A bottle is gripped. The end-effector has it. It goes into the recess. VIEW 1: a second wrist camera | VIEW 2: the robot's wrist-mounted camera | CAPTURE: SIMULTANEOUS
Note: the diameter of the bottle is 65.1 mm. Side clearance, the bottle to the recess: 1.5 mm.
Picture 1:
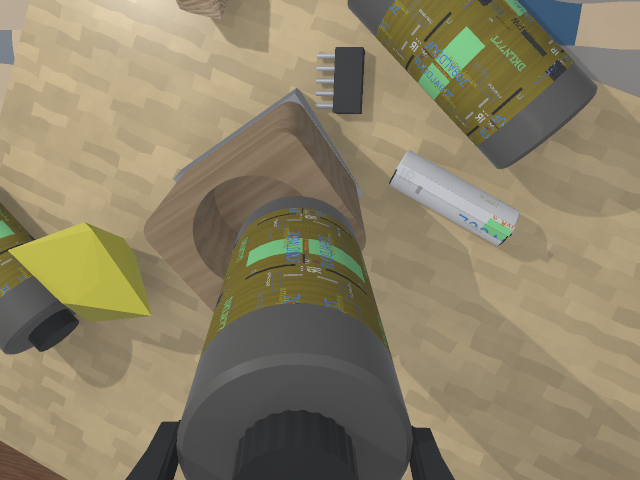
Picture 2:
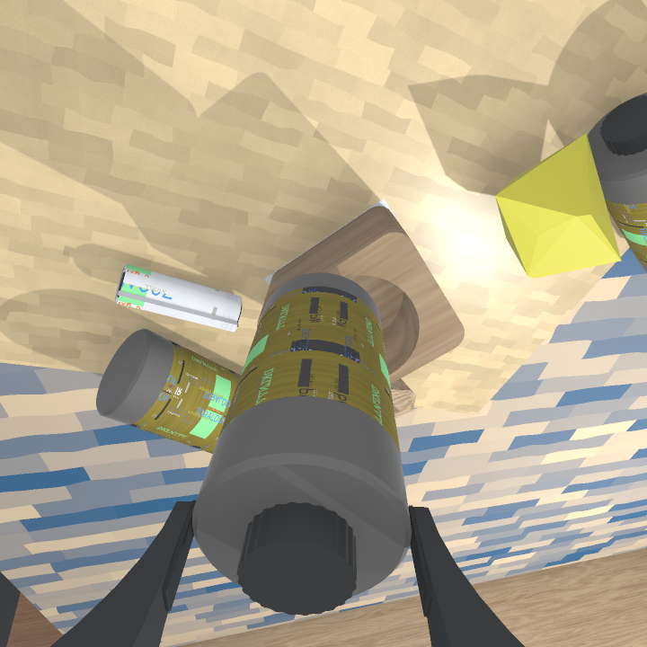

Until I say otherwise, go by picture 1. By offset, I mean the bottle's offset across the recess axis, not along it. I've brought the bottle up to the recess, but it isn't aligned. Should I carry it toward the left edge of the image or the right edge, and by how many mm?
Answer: The left edge, 22.7 mm

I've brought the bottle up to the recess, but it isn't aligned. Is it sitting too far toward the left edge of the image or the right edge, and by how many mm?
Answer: The right edge, 22.7 mm

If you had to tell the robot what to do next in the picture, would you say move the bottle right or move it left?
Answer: I'd say move it left.

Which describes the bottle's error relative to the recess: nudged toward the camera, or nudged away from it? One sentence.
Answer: It's nudged away from the camera.

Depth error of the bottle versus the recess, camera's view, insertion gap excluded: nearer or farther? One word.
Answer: farther

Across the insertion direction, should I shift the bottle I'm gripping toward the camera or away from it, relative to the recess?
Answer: I should shift it toward the camera.

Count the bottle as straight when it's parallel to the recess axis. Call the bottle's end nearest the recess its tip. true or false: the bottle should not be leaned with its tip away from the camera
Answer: true

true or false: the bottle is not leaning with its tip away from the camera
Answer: false

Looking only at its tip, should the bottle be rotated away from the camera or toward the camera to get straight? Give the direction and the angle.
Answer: Toward the camera, 4°

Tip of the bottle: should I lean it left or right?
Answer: Right.
